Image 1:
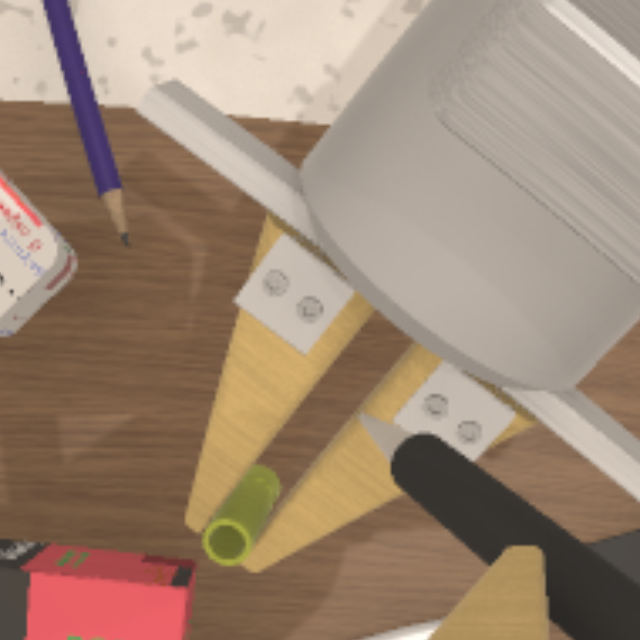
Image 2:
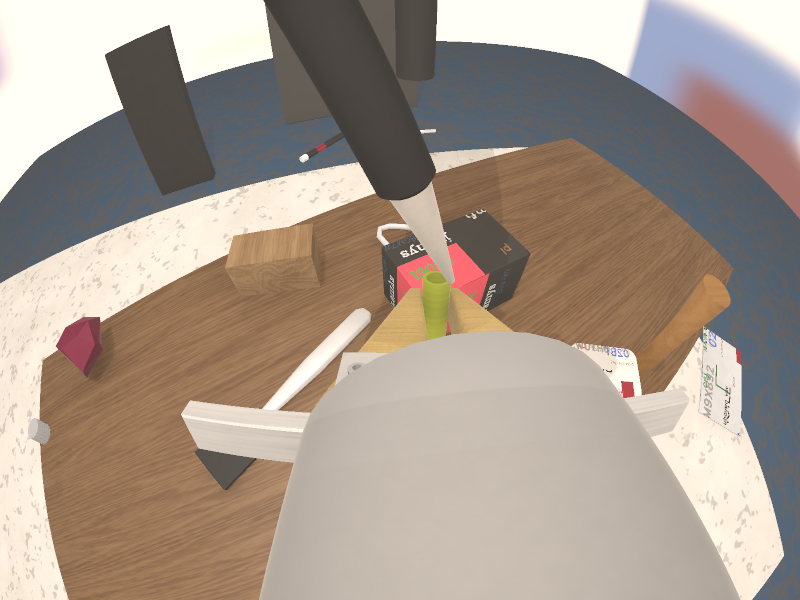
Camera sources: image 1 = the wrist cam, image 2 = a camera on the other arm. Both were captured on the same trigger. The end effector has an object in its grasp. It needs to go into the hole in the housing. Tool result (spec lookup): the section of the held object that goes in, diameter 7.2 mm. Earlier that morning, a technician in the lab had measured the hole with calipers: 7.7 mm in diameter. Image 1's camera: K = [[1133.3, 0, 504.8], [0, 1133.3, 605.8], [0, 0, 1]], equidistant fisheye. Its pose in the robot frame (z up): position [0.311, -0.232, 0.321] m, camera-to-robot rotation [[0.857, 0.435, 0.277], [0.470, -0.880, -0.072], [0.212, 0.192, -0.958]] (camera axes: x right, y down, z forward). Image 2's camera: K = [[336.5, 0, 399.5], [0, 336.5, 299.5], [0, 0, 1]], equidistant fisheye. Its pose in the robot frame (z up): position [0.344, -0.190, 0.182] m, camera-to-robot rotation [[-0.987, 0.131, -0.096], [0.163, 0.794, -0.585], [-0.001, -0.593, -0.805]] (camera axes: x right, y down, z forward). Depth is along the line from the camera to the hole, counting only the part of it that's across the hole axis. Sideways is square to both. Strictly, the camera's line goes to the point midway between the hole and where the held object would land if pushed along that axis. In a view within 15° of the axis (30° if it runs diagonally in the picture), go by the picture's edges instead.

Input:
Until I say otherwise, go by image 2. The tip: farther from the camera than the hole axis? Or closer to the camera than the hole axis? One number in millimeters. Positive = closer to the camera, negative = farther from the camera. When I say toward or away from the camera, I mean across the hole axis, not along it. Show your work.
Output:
Image 2: tip at [451, 280], hole at [437, 278]
Image 1: tip at [362, 416], hole at [227, 542]
Let g be the gap along the axis, d the offset away from image 2's camera, and s the offset to the right in image 2
s ≈ 3.6 mm
In image 2 it looks -0.4 mm out along the axis: 0.86 g + 0.51 d - 0.01 s = -0.4
In image 1 it looks -29.2 mm out along the axis: 0.45 g + 0.86 d - 0.24 s = -29.2
Solving: g = 27.7 mm, d = -47.5 mm
Final answer: 47.5
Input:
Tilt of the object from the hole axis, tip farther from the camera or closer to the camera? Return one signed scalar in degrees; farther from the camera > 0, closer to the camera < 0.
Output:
20
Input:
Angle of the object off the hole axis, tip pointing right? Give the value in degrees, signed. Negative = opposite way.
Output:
20
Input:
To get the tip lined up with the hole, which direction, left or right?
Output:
left
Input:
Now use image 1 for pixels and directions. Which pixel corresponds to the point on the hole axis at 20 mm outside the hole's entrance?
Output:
[203, 584]
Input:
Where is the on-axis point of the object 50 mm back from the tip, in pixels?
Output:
[500, 527]
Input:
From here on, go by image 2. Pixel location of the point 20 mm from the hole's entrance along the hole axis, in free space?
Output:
[440, 225]
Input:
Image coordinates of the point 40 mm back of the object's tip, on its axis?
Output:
[358, 84]
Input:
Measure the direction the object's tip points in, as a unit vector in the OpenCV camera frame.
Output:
[0.38, 0.58, 0.72]
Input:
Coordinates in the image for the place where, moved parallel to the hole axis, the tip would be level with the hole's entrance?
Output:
[440, 377]
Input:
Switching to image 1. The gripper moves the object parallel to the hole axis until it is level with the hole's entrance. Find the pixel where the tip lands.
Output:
[379, 375]
